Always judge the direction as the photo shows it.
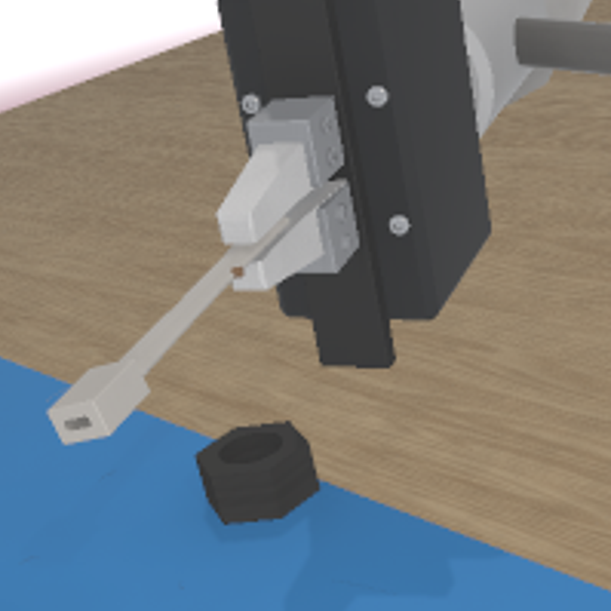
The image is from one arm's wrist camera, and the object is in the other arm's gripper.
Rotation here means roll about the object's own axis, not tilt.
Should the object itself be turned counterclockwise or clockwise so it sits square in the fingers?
Clockwise
